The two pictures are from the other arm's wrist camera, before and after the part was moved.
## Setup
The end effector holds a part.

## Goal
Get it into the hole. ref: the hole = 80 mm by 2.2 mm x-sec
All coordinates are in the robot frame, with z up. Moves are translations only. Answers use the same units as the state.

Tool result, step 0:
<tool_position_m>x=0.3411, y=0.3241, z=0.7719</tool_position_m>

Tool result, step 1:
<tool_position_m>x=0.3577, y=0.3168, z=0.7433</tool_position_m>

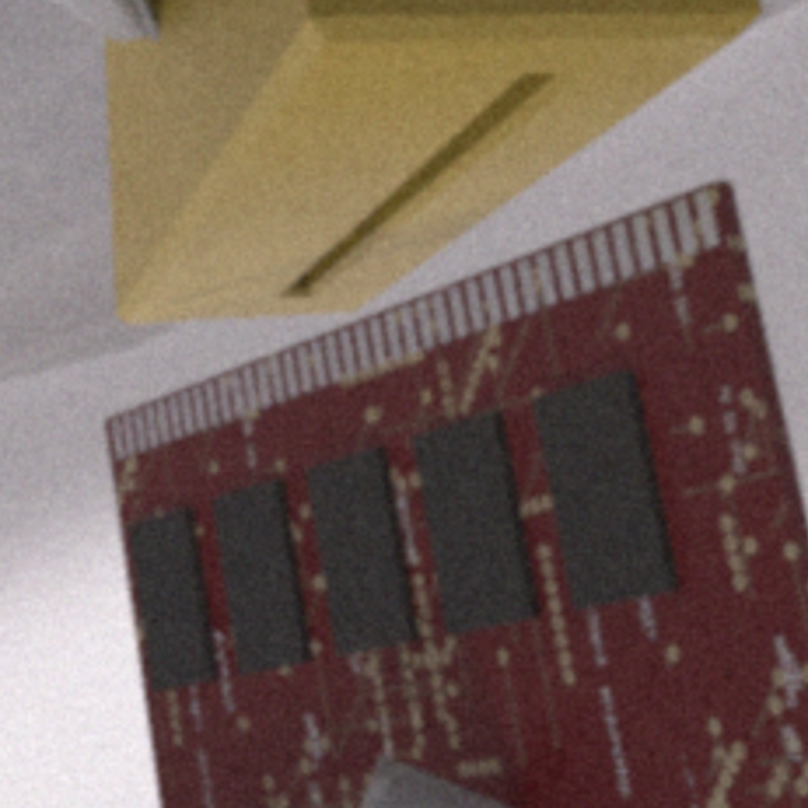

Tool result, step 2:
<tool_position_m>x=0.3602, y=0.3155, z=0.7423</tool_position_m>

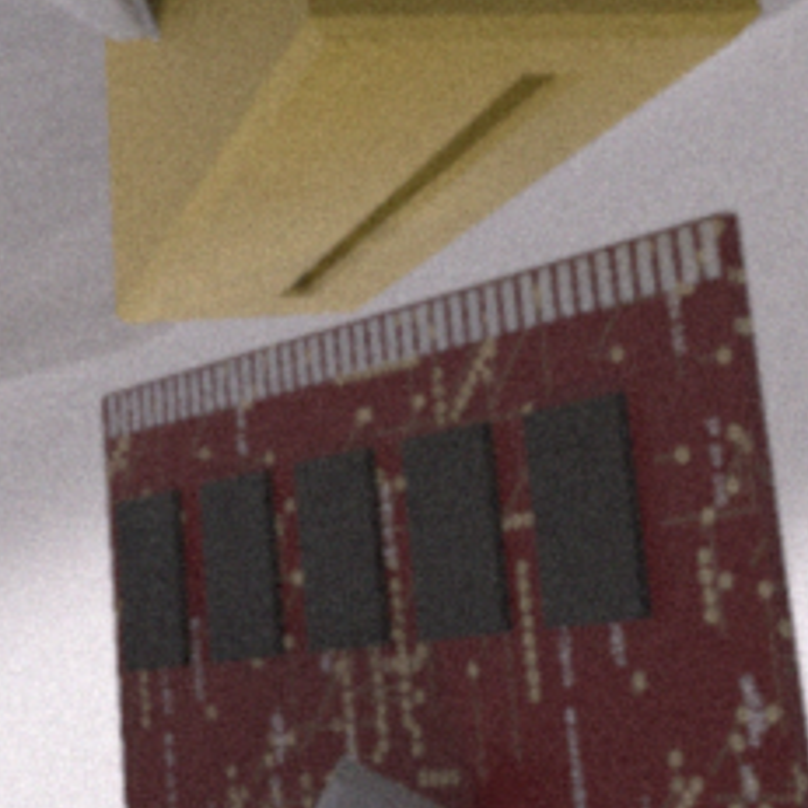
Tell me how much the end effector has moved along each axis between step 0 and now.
x=0.0191, y=-0.0086, z=-0.0296
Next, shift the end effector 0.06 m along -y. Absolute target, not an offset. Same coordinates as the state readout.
x=0.3602, y=0.2555, z=0.7423
